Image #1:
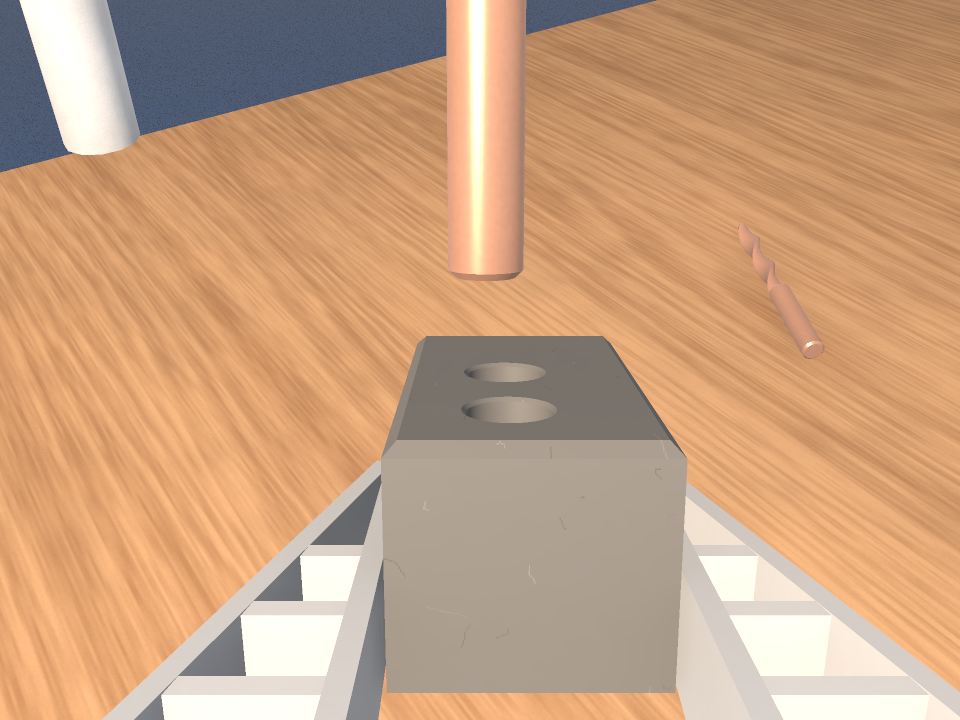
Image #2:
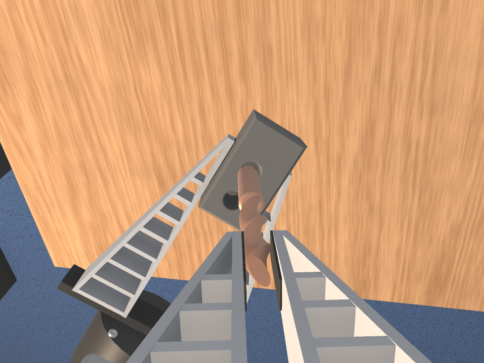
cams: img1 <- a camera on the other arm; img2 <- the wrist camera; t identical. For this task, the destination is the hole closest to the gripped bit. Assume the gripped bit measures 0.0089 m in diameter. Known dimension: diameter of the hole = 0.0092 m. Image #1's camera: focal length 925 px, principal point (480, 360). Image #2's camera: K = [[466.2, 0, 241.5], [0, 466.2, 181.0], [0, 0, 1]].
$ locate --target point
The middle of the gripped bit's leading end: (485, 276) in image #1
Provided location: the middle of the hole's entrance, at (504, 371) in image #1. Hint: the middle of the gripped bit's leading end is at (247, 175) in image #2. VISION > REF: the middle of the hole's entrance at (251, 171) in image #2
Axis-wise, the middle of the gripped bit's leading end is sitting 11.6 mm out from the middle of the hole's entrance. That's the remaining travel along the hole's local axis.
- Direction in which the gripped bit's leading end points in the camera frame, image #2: [-0.02, -0.25, 0.97]
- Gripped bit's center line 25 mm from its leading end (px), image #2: (249, 190)
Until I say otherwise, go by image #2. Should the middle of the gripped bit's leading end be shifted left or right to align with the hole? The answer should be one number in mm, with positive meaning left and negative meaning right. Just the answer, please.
-2
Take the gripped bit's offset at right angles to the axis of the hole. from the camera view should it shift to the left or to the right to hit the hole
to the right
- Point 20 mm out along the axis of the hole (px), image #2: (253, 182)
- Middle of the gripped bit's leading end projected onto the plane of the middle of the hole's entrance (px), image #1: (485, 372)
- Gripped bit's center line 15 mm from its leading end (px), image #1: (486, 147)
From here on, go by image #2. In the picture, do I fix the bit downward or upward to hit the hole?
Fix it downward in the picture.
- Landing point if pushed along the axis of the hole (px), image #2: (247, 169)
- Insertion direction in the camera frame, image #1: [0.00, 0.97, 0.22]
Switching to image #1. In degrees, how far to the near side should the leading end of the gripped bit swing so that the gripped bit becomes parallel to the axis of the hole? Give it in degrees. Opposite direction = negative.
0
